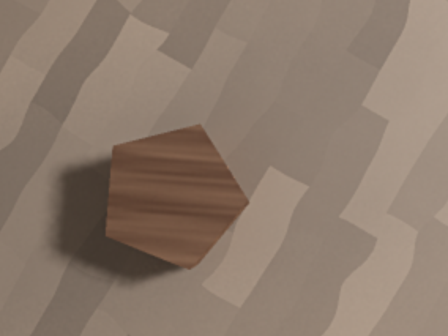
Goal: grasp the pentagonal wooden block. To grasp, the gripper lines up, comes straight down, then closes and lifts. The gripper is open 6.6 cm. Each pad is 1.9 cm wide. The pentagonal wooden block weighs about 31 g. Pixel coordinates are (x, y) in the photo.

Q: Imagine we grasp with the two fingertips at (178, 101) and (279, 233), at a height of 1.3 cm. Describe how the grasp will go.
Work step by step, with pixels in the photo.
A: Way in: clear.
The fingers overlap it by 1.4 cm from their tips.
Width at the pads: 3.8 cm
Once gripped, the pads press on it about 20° from head-on.
Weight: about 31 g
Center of mass: (176, 196), 2.0 cm horizontally from the middle of where it's gripped
The pads can hold that.
Answer: It's held firmly, and lifts cleanly.
